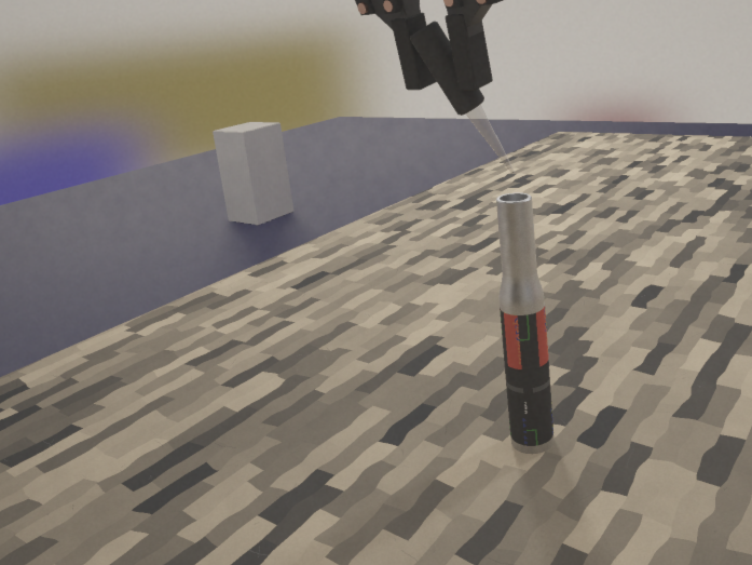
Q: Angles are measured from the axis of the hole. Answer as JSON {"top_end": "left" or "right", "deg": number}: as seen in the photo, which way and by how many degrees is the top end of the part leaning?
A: {"top_end": "left", "deg": 27}
